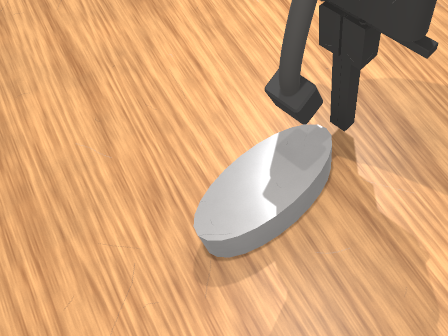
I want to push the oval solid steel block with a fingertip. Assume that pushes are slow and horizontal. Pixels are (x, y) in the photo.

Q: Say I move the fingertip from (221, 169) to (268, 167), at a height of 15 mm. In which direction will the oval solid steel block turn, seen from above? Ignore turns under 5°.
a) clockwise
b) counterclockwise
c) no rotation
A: a
